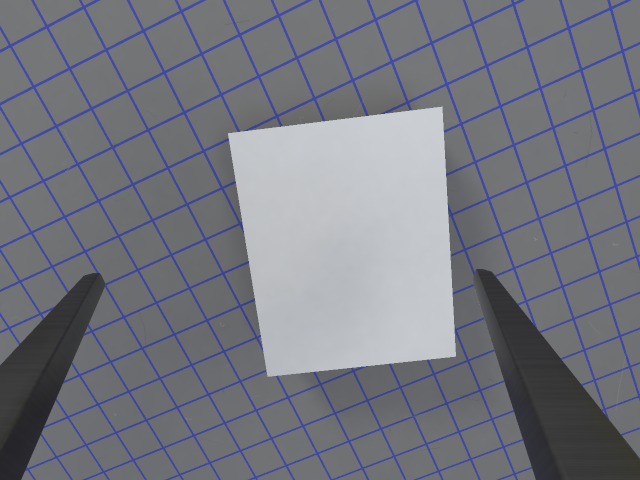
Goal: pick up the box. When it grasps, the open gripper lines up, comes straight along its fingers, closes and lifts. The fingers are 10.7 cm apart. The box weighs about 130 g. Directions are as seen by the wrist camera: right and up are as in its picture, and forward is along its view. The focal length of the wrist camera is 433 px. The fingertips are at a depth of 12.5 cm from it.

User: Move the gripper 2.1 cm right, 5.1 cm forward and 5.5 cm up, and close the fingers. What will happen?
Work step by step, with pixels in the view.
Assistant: Open fingertips: [216, 131] and [480, 128]
Their height above the table: 6.3 cm
Way in: clear.
Between the pads: nothing. They close 2.1 cm short of it.
Answer: The fingers miss it, and close on air.
